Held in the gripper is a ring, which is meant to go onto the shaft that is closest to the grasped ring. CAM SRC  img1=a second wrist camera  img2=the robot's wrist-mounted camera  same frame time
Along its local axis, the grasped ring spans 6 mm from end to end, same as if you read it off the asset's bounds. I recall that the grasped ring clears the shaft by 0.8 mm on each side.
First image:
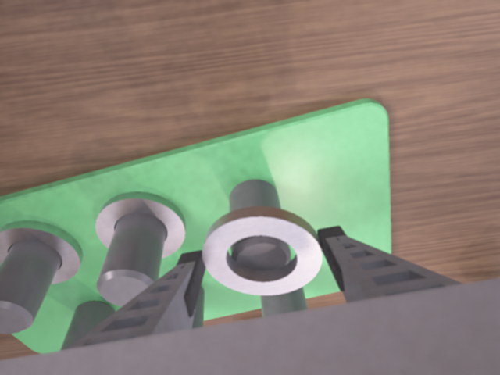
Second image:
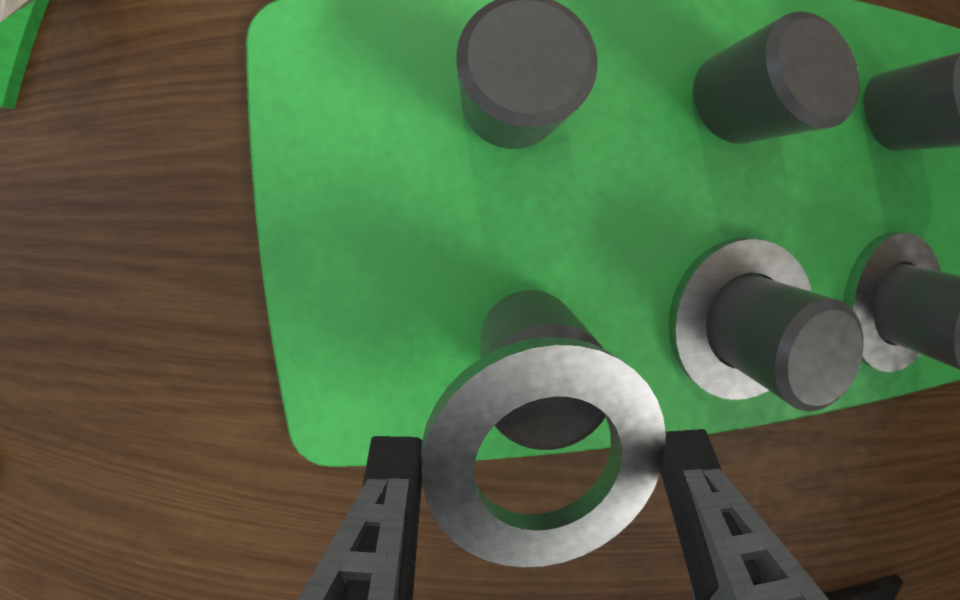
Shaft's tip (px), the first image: (261, 261)
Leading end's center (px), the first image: (262, 248)
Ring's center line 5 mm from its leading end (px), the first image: (261, 258)
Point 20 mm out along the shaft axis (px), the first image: (266, 304)
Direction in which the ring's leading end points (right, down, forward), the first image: [0.06, -0.61, 0.79]
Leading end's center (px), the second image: (542, 453)
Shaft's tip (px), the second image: (551, 393)
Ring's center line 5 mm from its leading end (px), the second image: (549, 466)
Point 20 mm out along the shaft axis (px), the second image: (570, 441)
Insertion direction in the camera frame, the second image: [0.00, -0.18, 0.98]
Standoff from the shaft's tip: 2.9 mm
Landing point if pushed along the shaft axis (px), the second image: (540, 446)
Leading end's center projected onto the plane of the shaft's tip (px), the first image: (261, 242)
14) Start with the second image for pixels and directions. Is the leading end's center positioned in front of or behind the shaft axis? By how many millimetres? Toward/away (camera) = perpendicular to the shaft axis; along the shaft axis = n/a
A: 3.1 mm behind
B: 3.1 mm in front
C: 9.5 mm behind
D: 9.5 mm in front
C
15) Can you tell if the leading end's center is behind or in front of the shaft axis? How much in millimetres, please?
9.5 mm behind
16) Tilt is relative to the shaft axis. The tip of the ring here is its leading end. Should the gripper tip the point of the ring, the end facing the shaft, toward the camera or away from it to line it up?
Away from it
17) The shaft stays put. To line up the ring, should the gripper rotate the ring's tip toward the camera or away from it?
Rotate the tip 3° away from the camera.
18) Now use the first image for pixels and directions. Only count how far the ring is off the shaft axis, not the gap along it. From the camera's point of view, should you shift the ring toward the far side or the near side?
The far side
